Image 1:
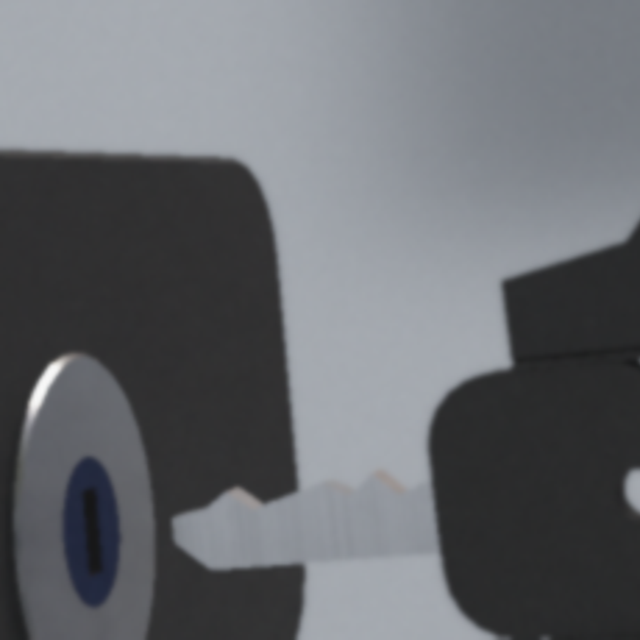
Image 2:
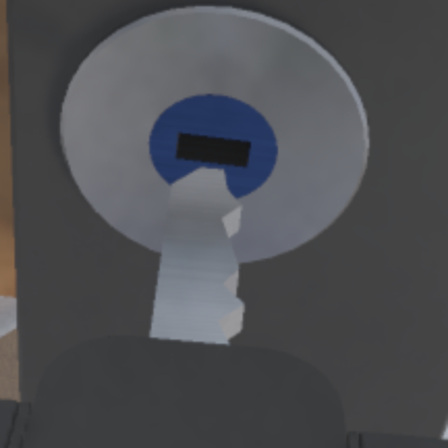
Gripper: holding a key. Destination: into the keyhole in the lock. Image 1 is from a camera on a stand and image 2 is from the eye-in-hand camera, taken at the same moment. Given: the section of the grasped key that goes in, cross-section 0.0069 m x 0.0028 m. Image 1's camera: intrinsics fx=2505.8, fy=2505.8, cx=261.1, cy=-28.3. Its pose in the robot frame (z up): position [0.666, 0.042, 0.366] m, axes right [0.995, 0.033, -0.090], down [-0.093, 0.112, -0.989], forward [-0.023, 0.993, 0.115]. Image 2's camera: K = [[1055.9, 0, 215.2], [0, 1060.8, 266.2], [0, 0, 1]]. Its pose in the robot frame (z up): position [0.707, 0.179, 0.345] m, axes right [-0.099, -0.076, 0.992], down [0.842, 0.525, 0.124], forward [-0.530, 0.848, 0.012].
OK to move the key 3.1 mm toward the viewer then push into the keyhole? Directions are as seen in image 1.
Not yet. That move goes the wrong way. Tilt the key's tail end 2° away from the viewer, pivoting on its leading end. Shift the key 3.1 mm away from the viewer. Then push it straight in.
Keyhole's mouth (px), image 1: (92, 531)
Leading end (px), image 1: (179, 527)
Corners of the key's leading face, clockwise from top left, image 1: (172, 518), (184, 513), (187, 537), (174, 542)
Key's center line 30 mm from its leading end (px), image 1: (522, 501)
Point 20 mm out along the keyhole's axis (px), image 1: (311, 518)
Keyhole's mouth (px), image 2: (213, 149)
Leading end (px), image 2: (211, 181)
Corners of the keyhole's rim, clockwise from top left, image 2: (177, 131), (251, 141), (247, 167), (175, 158)
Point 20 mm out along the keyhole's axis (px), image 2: (195, 285)
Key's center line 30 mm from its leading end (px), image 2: (188, 429)
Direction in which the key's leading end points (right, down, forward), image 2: [0.05, -0.63, 0.77]
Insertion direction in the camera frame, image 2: [0.07, -0.66, 0.75]
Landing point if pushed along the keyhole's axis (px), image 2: (218, 124)
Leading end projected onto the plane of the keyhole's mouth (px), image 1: (78, 533)
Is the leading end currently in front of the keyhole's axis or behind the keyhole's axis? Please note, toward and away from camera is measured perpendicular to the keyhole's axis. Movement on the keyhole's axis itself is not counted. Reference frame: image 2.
In front
